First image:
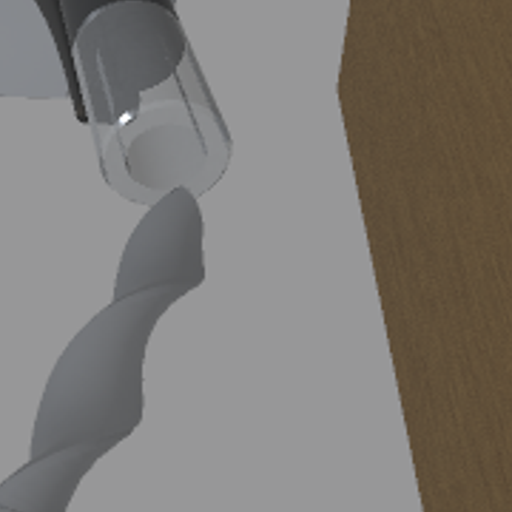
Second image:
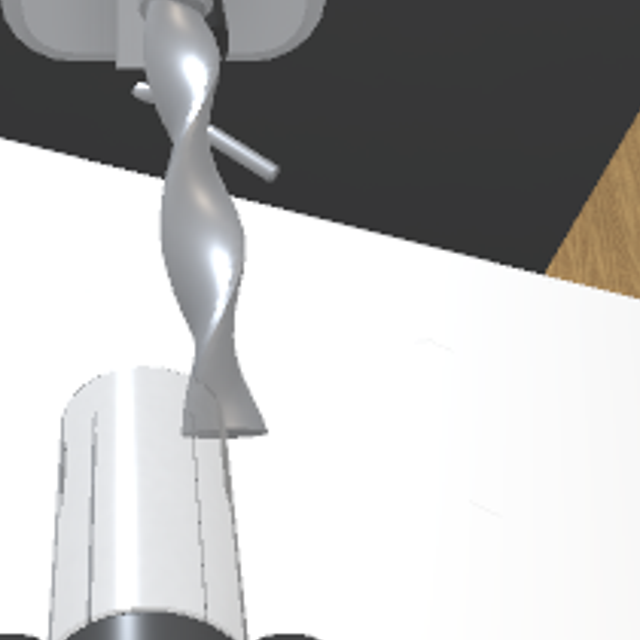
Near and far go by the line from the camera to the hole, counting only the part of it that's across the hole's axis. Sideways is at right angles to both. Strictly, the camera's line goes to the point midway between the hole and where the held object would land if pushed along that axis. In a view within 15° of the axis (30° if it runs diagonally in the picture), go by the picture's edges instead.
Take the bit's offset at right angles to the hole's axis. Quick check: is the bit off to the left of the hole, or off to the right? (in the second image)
It's off to the right.
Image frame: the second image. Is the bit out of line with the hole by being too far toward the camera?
No
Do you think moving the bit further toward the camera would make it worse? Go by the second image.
No
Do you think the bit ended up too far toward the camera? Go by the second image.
No
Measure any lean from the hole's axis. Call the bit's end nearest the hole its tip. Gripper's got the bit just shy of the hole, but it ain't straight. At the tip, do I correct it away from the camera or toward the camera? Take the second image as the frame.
Toward
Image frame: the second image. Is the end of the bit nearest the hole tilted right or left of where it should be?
right
